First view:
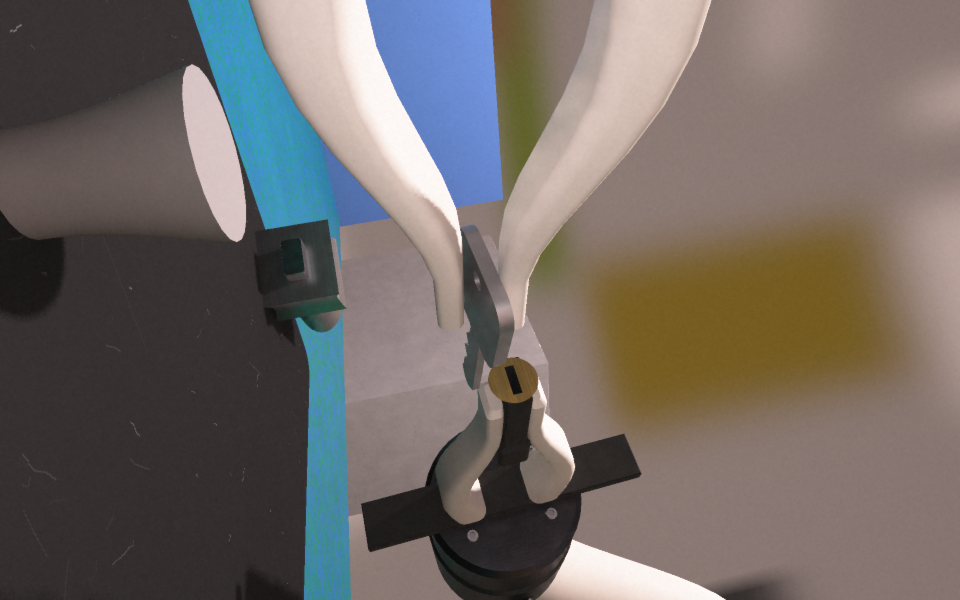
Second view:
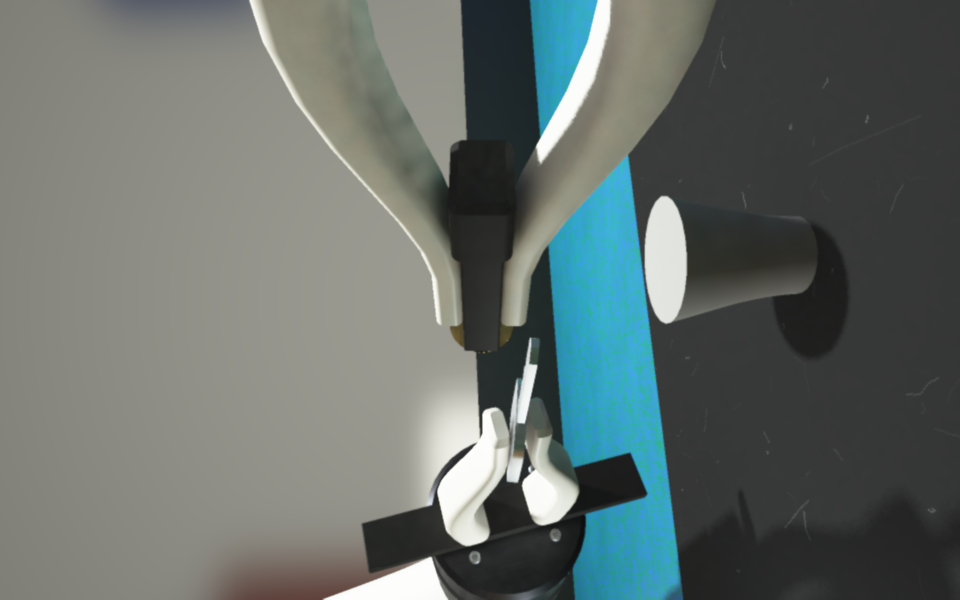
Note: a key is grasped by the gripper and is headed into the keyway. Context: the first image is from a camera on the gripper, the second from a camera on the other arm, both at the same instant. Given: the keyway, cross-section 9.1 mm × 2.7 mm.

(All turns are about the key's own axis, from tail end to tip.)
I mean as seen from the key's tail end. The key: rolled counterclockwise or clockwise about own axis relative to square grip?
Counterclockwise
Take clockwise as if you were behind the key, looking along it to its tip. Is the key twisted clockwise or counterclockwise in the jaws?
Counterclockwise
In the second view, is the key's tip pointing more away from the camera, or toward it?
Toward
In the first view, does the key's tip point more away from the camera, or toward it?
Away
